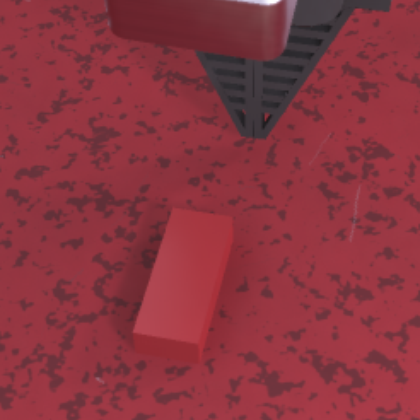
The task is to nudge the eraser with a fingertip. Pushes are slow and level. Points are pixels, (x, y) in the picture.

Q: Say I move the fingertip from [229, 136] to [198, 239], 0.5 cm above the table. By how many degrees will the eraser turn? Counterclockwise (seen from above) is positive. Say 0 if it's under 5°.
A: 0
